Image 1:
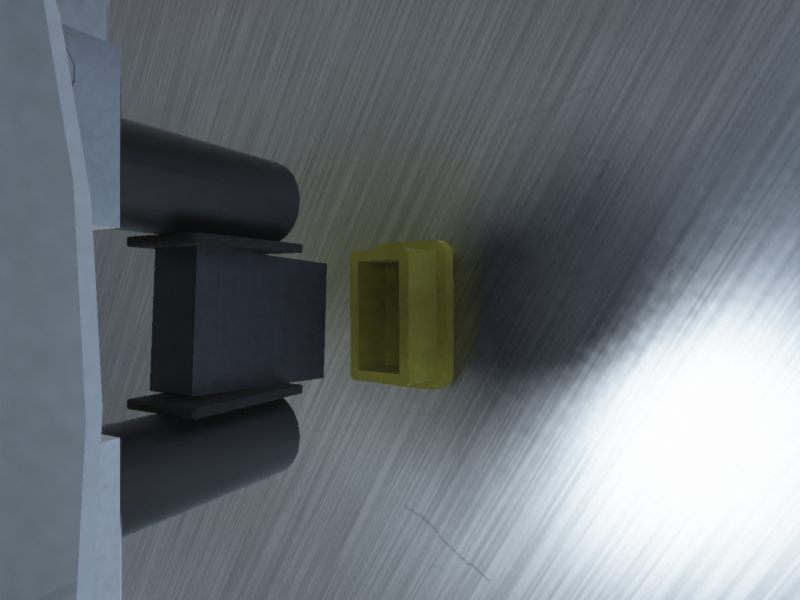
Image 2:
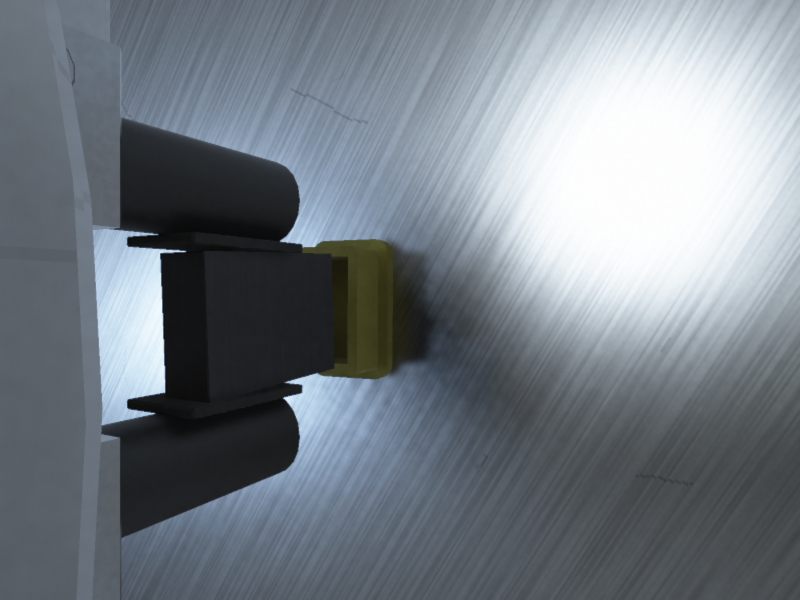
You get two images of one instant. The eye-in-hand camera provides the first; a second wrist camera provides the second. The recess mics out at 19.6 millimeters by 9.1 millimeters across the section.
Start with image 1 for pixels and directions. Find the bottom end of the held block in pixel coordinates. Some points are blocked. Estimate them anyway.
(307, 319)
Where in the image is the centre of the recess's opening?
(378, 316)
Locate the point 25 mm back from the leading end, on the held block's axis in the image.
(178, 319)
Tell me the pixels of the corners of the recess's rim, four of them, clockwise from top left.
(358, 261), (399, 259), (399, 374), (358, 370)
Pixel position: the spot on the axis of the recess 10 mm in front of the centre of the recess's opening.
(340, 319)
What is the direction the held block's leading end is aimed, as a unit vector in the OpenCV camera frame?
[0.49, 0.04, 0.87]
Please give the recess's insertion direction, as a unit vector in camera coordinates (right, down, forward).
[0.58, -0.01, 0.82]
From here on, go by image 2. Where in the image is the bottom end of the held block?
(313, 310)
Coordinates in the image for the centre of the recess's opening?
(325, 309)
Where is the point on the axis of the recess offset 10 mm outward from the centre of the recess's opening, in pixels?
(295, 311)
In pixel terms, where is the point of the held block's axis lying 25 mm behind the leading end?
(190, 325)
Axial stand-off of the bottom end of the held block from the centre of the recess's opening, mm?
12.4 mm
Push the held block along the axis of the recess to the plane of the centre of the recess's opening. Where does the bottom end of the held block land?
(349, 309)
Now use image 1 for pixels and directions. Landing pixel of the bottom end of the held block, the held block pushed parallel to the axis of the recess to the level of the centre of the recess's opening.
(356, 316)
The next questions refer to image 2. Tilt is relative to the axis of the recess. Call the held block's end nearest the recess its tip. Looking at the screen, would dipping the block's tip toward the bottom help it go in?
Yes
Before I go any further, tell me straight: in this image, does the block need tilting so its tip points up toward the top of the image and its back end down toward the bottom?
No
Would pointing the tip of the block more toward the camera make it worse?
Yes
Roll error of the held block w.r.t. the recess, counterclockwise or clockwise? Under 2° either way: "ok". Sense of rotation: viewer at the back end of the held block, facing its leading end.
ok
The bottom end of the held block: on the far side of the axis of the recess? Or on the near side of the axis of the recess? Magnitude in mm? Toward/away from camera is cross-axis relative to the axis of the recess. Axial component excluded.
near side, 5.0 mm
